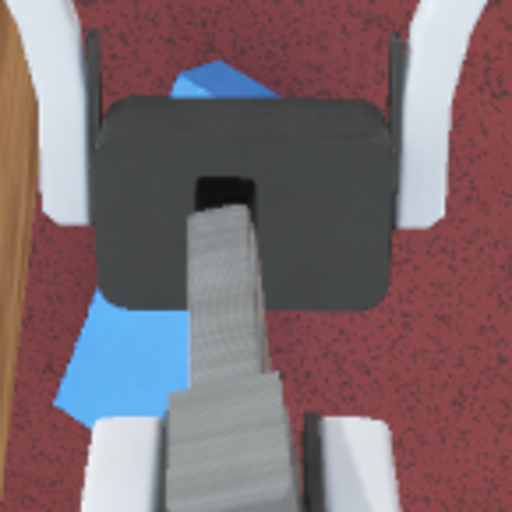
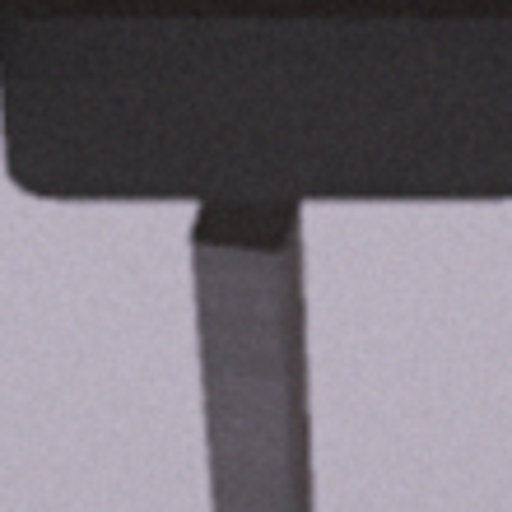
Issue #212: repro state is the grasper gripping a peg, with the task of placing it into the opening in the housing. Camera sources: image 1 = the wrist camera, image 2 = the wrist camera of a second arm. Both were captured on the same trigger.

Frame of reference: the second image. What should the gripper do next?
Swing the peg's back end 2° left, pivoting on its tip. Turn it 12° clockwise, as seen from its back end. Then slide it straight in.

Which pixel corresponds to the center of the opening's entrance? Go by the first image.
(224, 206)

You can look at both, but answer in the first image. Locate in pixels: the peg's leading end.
(223, 236)

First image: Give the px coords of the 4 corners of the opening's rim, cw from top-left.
(193, 176), (256, 177), (255, 236), (193, 235)

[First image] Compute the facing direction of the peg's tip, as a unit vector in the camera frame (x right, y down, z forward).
[-0.06, -0.43, 0.90]

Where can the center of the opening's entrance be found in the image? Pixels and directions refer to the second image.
(244, 107)

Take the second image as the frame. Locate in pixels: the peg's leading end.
(245, 212)

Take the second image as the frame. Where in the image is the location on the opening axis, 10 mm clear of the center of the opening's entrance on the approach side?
(245, 201)

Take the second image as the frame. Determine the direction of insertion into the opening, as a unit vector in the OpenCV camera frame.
[0.00, -0.84, -0.54]

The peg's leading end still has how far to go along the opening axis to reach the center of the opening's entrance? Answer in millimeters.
11.2 mm

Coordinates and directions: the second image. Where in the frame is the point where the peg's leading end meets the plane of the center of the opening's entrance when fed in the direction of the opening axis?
(244, 107)

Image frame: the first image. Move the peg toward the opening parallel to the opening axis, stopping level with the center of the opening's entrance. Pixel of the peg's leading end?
(224, 206)
